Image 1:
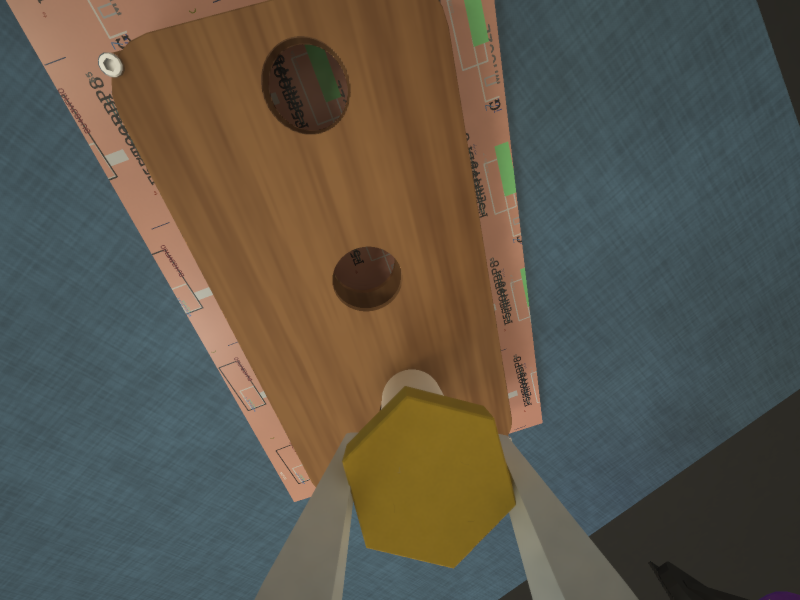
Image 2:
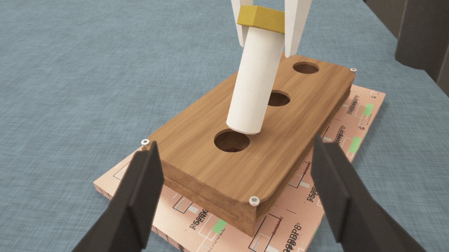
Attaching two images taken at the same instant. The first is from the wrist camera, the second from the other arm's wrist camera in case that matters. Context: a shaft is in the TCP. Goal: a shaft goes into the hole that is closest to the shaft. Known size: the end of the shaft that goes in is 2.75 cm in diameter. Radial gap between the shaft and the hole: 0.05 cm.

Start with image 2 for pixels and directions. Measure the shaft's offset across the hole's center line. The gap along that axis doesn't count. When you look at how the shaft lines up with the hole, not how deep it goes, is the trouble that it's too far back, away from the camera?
Yes

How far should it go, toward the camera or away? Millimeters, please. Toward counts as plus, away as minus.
+7.2 mm

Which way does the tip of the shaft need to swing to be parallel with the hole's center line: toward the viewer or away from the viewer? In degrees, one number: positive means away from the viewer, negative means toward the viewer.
23

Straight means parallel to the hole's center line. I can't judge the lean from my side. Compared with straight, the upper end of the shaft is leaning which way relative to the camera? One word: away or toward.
away

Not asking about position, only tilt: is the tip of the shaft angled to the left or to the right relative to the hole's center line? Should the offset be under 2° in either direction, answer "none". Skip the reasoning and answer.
left

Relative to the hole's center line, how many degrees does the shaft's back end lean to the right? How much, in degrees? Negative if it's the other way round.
13
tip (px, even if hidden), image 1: [411, 398]
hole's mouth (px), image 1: [408, 409]
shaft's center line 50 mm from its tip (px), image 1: [419, 433]
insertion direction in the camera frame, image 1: [-0.17, -0.44, 0.88]
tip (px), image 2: [242, 128]
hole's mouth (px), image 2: [232, 139]
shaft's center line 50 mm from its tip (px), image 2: [258, 66]
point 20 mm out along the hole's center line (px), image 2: [231, 119]
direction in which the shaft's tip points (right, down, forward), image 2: [-0.22, 0.93, 0.28]
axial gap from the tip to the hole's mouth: 5.2 mm
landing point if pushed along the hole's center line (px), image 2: [242, 133]
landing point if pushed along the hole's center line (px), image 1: [409, 391]

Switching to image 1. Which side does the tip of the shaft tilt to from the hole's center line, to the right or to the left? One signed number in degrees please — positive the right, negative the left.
1

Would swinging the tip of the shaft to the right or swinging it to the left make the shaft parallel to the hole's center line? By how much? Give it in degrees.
left, 1°

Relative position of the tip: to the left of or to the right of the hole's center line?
right
